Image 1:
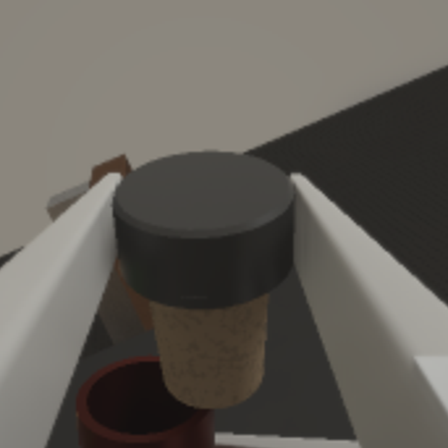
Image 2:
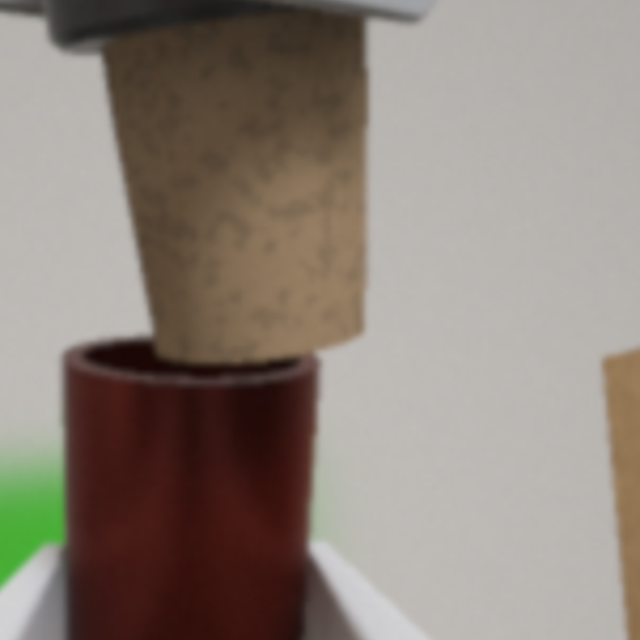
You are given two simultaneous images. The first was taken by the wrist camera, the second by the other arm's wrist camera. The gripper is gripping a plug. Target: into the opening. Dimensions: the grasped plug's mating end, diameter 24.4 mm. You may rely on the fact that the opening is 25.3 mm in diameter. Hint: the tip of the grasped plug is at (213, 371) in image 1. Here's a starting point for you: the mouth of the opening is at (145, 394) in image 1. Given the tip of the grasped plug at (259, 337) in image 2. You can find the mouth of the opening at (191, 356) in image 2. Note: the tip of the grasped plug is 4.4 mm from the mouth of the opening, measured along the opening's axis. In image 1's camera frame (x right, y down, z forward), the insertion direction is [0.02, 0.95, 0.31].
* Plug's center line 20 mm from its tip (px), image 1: (208, 296)
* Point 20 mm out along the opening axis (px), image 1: (141, 313)
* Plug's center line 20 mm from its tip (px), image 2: (240, 130)
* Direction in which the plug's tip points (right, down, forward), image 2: [0.11, 0.93, 0.35]
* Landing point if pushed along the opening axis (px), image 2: (257, 381)
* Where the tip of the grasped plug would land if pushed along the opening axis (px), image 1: (213, 389)

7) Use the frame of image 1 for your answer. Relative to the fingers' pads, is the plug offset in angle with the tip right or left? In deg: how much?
3° right

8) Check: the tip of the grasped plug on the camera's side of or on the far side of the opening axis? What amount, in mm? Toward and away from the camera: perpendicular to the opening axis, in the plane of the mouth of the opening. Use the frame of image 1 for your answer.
0.7 mm to the far side

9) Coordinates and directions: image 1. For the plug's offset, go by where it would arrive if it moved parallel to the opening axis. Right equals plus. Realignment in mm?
-14.7 mm

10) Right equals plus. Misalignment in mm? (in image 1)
14.7 mm

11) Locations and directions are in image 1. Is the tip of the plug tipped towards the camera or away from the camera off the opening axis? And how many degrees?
7° away

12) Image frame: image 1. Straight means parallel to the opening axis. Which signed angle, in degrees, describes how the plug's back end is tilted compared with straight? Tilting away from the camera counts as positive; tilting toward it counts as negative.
-7°

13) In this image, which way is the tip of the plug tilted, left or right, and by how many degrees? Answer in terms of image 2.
Right, 8 degrees

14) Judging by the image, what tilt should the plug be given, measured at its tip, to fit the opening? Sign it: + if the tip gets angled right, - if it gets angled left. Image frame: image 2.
-8°
